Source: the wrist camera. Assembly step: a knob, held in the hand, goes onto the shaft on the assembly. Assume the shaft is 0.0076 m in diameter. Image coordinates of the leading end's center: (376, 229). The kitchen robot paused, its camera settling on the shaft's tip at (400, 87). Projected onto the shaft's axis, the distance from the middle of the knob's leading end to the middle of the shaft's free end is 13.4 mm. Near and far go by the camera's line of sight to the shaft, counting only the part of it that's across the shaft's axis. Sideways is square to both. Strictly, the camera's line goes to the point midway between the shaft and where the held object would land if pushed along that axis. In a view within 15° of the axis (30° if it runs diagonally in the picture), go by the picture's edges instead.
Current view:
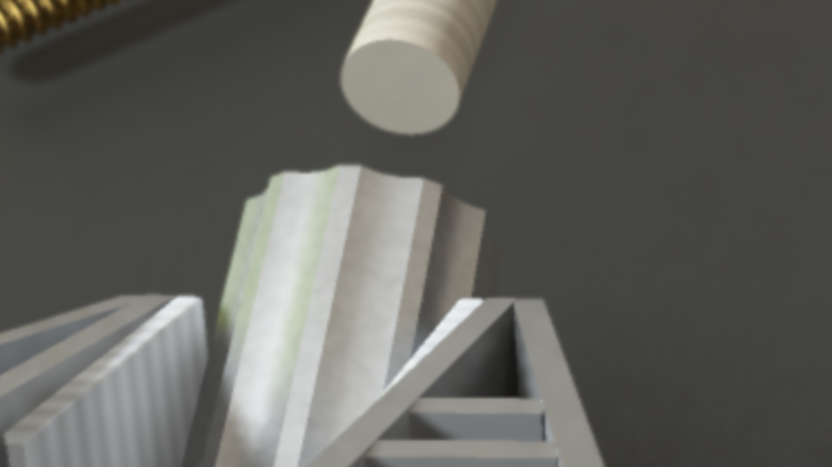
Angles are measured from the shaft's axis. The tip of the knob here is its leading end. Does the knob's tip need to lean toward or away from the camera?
It needs to lean away from the camera.

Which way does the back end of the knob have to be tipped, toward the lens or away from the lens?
Toward the lens

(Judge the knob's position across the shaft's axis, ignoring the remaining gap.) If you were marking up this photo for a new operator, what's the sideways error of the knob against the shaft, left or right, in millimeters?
Right, 1.9 mm

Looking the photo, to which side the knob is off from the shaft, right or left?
Right

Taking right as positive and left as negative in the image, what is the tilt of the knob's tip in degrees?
-9°

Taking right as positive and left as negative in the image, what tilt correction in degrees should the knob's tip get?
9°

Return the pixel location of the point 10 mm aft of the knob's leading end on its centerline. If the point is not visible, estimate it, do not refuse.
(345, 383)

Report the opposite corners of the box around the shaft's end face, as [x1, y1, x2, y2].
[341, 39, 459, 133]

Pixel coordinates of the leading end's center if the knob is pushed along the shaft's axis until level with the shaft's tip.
(428, 98)
